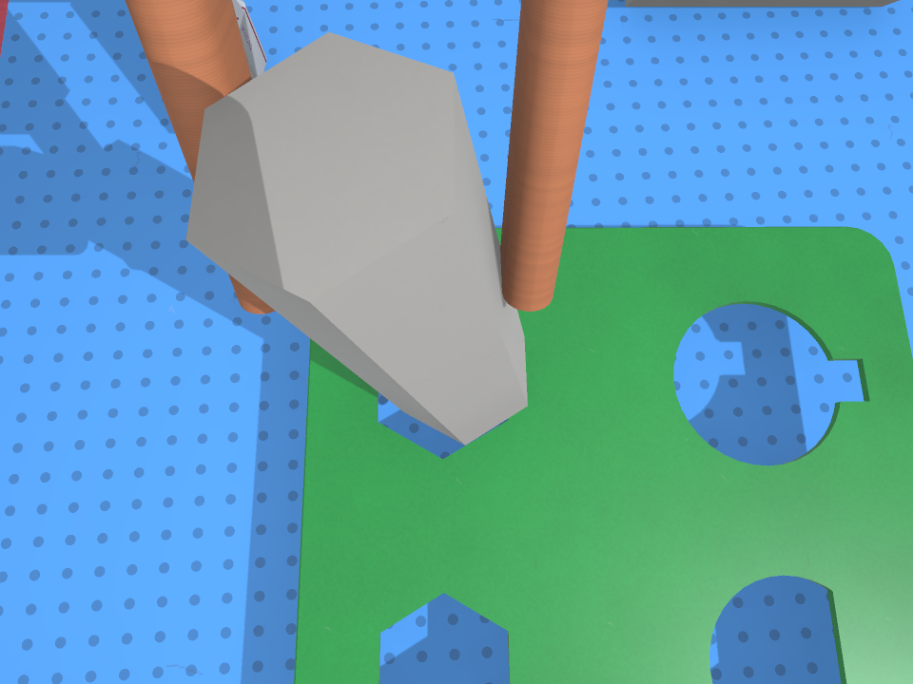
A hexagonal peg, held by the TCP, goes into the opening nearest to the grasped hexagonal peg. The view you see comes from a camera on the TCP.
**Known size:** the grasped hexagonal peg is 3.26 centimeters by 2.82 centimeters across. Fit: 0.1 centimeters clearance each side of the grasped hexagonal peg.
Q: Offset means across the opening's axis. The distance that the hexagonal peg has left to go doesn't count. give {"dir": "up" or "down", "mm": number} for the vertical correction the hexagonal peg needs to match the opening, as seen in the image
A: {"dir": "down", "mm": 1.5}
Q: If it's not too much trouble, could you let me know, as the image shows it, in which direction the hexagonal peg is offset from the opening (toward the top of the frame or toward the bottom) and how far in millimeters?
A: Toward the top of the frame, 1.5 mm
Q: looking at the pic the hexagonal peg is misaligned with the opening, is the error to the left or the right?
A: to the right
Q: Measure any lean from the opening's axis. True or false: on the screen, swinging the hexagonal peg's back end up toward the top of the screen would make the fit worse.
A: True
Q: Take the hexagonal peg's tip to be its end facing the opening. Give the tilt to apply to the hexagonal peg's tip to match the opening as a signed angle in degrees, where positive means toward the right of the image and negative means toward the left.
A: -12°
